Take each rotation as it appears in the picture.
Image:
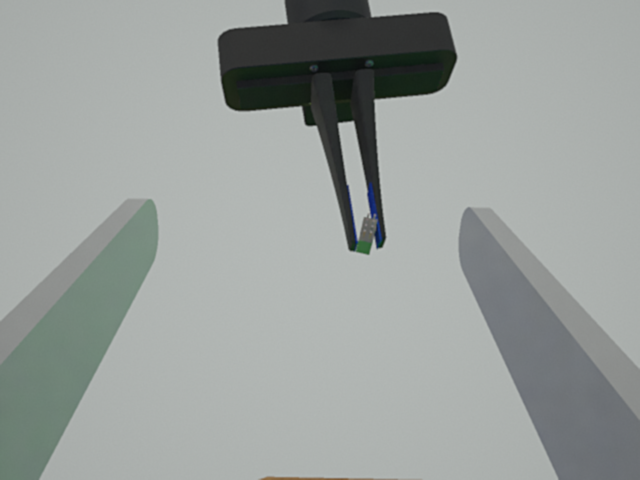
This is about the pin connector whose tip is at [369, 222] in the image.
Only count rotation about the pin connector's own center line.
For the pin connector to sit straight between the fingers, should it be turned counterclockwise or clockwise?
Counterclockwise

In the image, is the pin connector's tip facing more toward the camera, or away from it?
Toward
